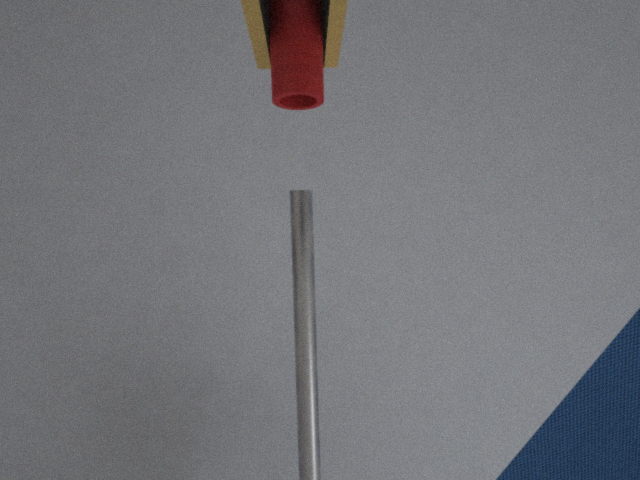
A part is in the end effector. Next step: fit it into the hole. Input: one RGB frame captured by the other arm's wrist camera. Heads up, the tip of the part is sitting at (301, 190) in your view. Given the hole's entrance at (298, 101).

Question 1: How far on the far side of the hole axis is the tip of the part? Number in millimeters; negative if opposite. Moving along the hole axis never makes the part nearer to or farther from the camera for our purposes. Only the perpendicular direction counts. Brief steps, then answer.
Tip at (301, 190), hole at (298, 101)
Gap along the axis ≈ 21.9 mm
Pushed straight in, it lands at (298, 101)
Its miss has a component of 0.0 px nearer to the camera
Scale that way ≈ 1.42 px/mm
Offset = 0.0 / 1.42 = 0.0 mm
Answer: 0.0
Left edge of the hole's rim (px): (279, 101)
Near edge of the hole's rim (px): (298, 94)
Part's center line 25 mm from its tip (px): (304, 289)
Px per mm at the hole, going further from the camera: 1.4
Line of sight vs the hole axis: 71°
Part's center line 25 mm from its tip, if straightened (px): (304, 289)
